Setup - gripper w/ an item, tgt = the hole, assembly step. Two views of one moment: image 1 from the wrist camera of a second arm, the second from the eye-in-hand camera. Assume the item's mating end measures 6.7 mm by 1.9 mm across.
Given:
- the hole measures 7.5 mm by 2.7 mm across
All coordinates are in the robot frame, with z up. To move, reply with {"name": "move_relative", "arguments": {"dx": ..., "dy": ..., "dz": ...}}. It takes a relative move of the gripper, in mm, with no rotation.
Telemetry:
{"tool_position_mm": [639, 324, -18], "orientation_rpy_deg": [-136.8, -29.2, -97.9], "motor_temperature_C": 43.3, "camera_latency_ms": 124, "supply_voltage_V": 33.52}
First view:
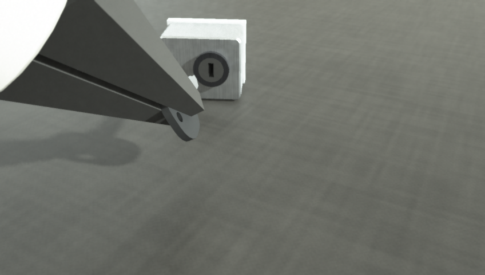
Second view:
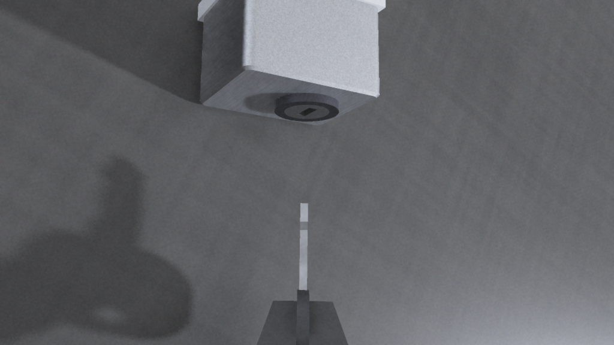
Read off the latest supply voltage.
33.52 V
